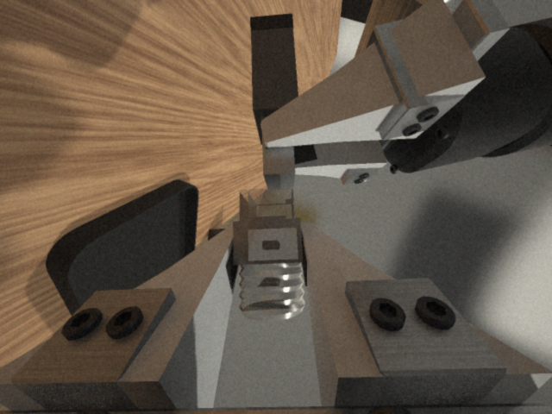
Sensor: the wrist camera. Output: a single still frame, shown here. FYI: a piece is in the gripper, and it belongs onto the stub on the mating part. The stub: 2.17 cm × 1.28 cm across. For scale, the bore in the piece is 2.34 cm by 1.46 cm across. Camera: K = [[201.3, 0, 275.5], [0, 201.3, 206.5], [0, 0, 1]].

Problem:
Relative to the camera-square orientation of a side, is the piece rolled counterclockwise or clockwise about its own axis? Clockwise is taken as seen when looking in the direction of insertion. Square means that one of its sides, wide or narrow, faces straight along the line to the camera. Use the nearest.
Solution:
Counterclockwise

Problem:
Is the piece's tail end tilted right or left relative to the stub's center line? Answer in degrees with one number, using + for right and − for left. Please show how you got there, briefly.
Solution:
Leading end at (268, 198)
30 mm back along its center line: (271, 267)
If it were straight, that would be at (271, 267)
The difference has a component of 0.3 px left
At about 2.4 px/mm, that's 0.3 / 2.4 = 0.1 mm
Its tail end leans asin(0.1 / 30) = 0° that way
Final answer: 0

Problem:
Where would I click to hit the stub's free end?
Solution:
(280, 182)

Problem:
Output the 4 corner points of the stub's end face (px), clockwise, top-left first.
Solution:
(263, 174), (295, 172), (293, 188), (268, 190)

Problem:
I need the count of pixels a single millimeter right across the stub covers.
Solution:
2.2

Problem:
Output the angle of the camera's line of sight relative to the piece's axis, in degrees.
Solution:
75 degrees

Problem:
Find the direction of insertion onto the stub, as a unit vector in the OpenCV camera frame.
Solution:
[-0.04, -0.98, 0.22]

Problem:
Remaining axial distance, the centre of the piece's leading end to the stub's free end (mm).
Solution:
6.8 mm

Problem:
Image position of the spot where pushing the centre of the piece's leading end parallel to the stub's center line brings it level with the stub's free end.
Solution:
(268, 183)
